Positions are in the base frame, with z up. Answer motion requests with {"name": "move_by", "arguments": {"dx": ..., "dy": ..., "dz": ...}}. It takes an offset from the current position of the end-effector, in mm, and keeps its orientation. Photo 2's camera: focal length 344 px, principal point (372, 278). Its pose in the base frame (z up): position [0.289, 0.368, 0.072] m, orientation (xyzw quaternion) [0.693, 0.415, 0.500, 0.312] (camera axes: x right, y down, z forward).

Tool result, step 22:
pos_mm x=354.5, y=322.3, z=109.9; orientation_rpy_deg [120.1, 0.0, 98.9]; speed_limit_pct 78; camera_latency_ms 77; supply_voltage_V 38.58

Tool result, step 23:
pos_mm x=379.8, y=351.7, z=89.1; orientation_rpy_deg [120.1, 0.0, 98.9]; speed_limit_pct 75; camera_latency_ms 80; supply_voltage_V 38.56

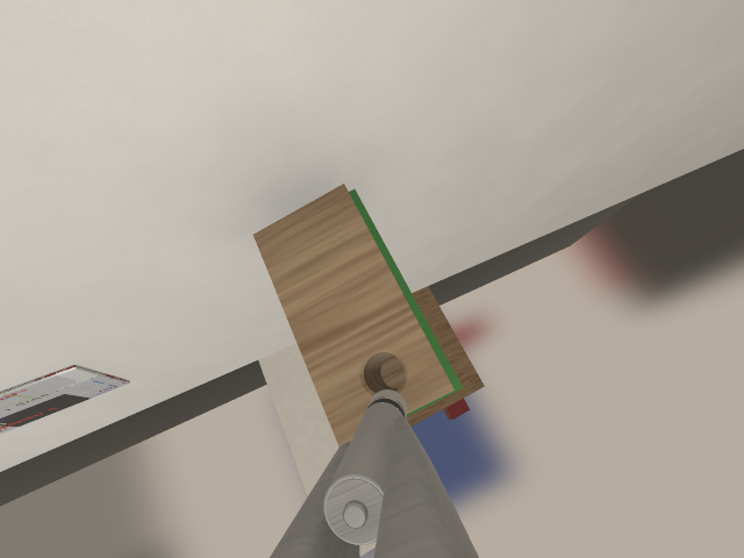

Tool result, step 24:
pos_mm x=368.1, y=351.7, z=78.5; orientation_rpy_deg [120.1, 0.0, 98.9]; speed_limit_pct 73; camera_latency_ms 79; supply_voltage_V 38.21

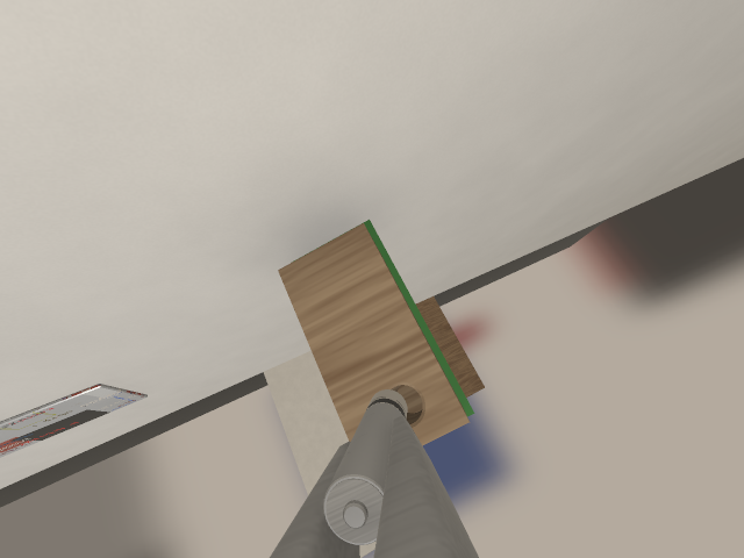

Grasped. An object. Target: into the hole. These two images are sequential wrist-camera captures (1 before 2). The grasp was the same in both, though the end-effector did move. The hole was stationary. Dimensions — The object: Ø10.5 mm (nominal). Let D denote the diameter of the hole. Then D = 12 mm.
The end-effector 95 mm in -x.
{"name": "move_by", "arguments": {"dx": -95.0, "dy": 0.0, "dz": 0.0}}
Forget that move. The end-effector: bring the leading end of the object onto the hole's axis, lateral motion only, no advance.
{"name": "move_by", "arguments": {"dx": -0.1, "dy": 2.1, "dz": 1.6}}
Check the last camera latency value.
79 ms
